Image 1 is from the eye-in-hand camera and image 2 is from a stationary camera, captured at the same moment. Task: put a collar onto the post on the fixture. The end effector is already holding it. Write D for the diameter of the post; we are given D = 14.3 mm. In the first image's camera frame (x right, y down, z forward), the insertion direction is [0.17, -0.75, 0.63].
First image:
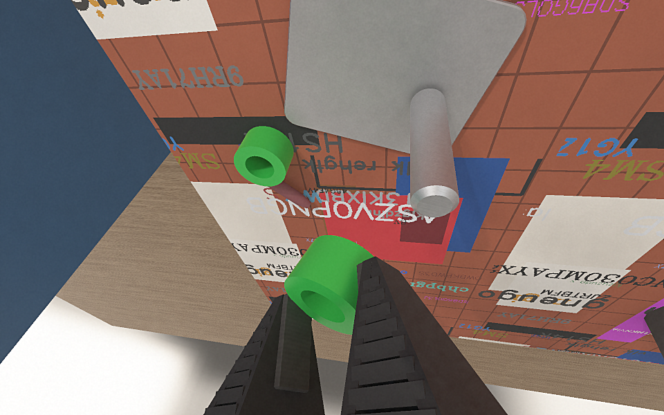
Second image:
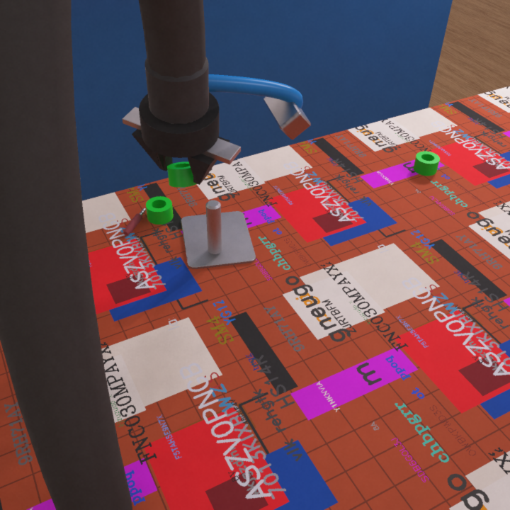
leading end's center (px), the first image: (347, 263)
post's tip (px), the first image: (434, 206)
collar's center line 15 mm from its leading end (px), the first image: (326, 300)
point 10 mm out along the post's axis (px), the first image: (436, 233)
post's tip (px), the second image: (213, 203)
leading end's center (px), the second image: (183, 183)
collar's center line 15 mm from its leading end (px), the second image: (182, 168)
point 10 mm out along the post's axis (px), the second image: (212, 194)
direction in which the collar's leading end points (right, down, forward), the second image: [0.06, 0.92, 0.38]
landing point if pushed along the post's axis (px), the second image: (184, 193)
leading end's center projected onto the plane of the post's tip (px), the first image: (351, 235)
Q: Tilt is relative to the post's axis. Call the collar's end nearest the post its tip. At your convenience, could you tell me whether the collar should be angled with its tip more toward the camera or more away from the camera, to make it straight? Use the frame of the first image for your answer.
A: Toward
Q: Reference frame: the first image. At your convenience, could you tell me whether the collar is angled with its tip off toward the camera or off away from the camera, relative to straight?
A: Away
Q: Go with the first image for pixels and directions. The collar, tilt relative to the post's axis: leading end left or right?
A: right
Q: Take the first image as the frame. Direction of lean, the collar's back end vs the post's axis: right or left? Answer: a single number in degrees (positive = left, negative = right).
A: 18
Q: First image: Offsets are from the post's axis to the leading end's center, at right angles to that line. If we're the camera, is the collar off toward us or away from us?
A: away from us
